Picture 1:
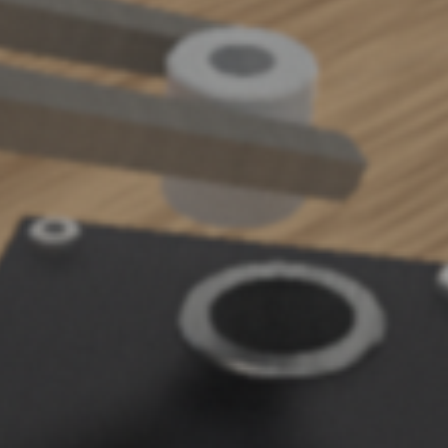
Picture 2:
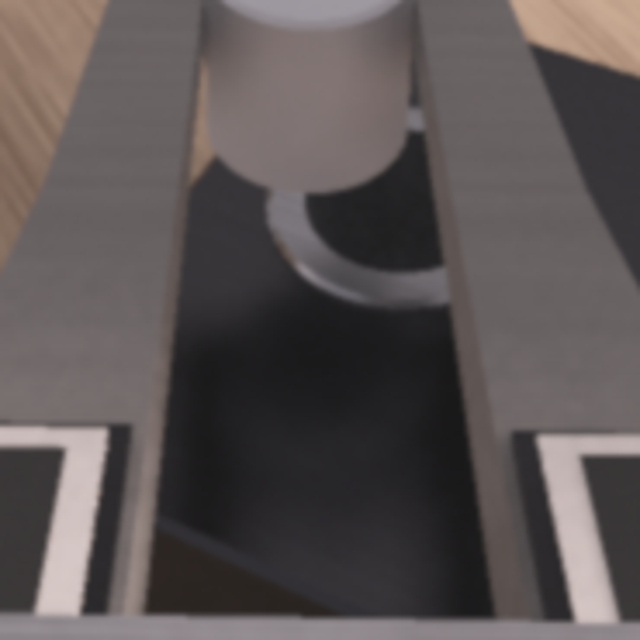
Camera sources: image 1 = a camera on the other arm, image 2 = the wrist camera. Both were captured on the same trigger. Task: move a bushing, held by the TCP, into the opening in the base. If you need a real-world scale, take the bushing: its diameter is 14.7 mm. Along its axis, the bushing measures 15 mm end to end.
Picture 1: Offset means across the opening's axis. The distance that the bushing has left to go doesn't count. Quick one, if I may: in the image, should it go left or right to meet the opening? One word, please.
right

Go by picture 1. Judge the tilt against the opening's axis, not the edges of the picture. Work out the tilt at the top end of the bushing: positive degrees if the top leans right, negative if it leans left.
+2°

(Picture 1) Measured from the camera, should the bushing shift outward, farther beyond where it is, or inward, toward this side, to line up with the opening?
Inward

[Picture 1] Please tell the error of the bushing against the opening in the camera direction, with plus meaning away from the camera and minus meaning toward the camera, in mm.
+5.6 mm

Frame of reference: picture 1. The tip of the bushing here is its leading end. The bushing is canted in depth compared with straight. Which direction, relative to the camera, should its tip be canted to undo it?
Toward the camera

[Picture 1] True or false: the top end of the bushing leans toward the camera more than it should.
True
